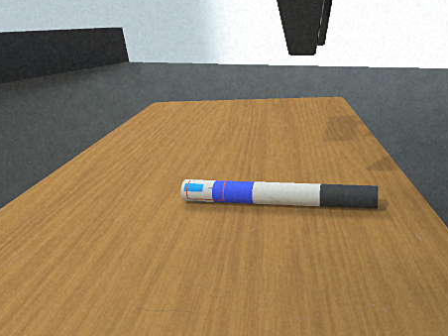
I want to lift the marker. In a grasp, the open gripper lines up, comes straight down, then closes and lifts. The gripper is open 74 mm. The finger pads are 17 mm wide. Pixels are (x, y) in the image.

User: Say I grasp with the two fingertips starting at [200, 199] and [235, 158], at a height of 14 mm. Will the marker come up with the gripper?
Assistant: No
